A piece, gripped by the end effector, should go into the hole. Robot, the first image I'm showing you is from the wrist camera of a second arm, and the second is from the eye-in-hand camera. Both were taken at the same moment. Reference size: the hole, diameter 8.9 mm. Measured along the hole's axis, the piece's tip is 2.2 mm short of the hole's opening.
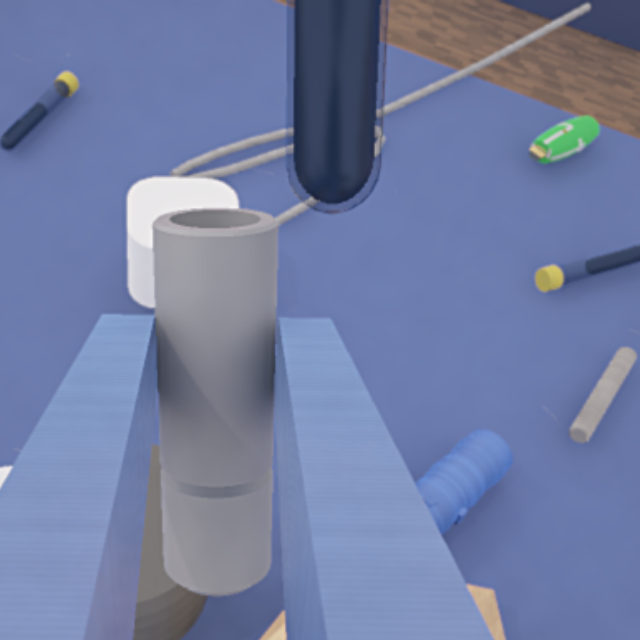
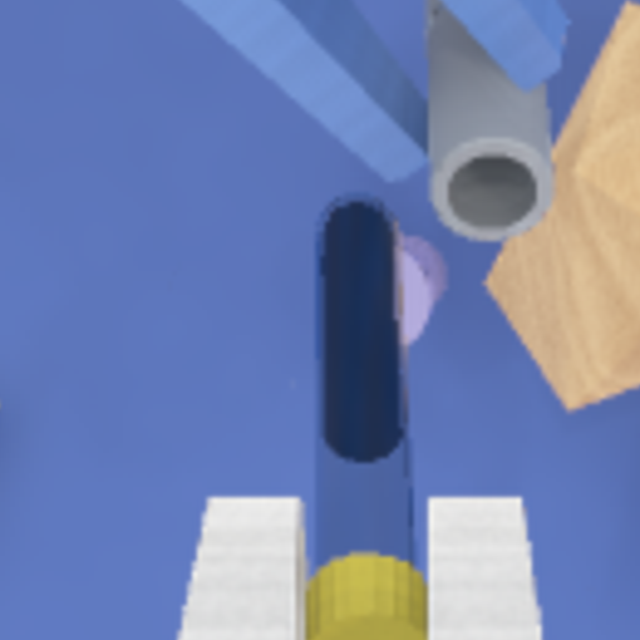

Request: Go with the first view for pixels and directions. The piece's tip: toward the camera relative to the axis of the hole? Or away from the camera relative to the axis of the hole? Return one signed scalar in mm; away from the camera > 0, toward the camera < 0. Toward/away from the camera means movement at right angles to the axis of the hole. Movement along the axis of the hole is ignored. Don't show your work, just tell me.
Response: -7.7
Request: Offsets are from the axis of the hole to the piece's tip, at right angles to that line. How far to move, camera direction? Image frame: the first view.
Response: 7.7 mm away from the camera.
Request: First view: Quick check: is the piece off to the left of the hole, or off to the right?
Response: It's off to the right.
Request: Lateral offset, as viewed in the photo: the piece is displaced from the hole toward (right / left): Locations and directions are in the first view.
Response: Right
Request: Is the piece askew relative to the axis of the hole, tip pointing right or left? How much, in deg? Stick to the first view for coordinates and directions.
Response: Right, 1°
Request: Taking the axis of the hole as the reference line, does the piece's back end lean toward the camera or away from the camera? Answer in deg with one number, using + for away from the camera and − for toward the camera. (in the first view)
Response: 1
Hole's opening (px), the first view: (215, 218)
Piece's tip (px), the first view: (332, 212)
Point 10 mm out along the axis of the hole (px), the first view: (214, 109)
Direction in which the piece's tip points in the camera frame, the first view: [0.02, 0.92, 0.39]
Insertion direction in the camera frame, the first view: [0.00, 0.92, 0.40]
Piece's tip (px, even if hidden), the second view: (357, 210)
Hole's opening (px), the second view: (492, 192)
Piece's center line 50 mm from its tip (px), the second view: (367, 591)
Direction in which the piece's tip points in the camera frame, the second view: [-0.04, -0.77, 0.63]
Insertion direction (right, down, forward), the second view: [-0.02, -0.77, 0.63]
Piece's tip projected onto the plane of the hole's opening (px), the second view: (357, 196)
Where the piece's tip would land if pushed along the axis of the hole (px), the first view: (331, 237)
